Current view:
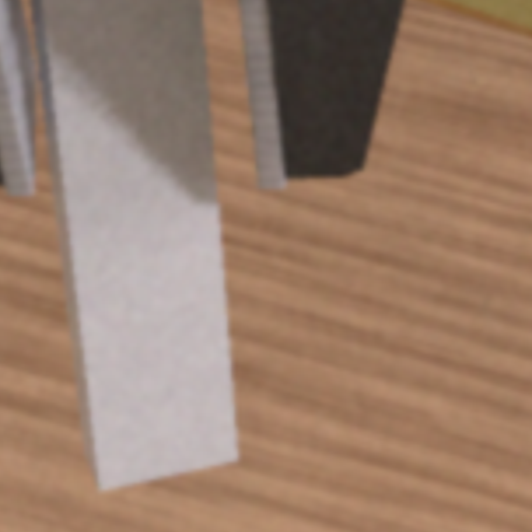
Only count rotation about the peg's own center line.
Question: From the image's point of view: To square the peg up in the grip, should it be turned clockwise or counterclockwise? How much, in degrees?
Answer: 18 degrees clockwise
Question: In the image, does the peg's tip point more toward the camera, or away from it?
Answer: Away
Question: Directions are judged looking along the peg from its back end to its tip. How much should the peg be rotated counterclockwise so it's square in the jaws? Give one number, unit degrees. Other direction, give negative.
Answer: -18
